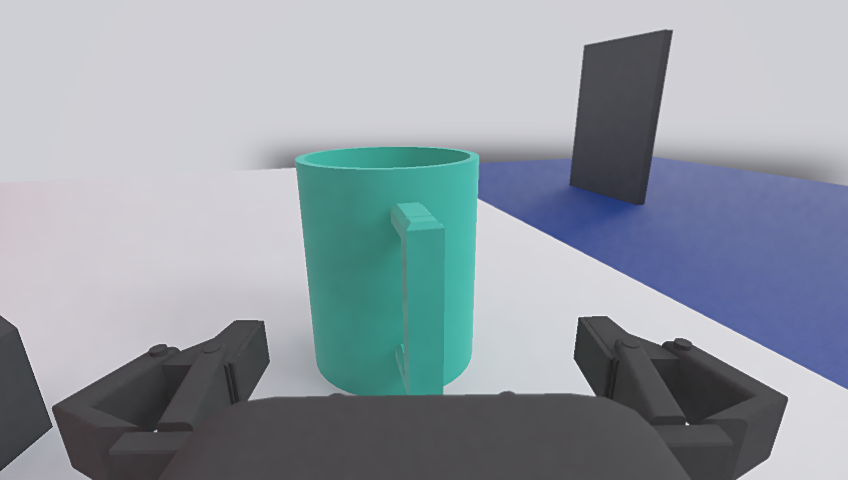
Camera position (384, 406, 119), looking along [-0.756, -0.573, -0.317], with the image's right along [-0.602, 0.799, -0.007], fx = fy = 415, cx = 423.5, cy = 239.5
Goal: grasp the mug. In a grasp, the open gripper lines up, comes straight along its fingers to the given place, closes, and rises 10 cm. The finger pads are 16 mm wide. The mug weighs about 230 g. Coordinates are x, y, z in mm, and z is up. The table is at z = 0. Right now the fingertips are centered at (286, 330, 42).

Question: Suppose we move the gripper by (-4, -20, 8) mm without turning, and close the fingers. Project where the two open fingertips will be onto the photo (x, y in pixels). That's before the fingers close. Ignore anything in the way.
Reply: (242, 300) and (527, 297)

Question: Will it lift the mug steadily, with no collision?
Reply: Yes

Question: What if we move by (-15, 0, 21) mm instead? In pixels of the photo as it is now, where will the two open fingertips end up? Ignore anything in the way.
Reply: (297, 271) and (595, 267)

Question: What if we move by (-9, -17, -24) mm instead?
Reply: (269, 369) and (532, 366)

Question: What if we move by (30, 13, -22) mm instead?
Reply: (210, 468) and (578, 463)

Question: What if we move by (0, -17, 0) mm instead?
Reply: (240, 325) and (528, 322)

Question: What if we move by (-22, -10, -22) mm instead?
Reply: (309, 356) and (563, 353)

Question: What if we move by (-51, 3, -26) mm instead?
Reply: (379, 343) and (612, 341)

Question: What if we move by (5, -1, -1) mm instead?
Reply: (252, 350) and (567, 346)

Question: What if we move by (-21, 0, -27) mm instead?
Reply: (323, 377) and (585, 374)
